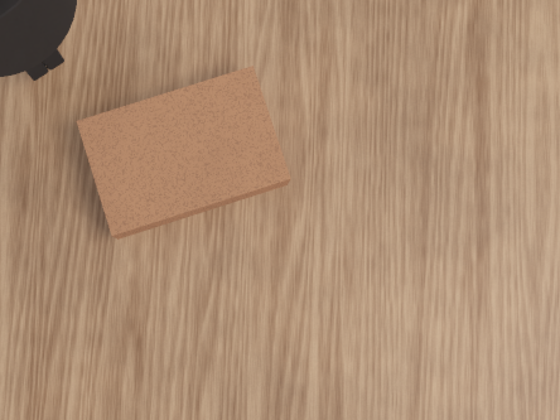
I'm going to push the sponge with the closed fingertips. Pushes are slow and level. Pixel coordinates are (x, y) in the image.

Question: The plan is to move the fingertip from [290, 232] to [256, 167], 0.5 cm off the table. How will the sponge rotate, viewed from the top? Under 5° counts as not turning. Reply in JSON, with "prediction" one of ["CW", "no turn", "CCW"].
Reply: {"prediction": "CCW"}
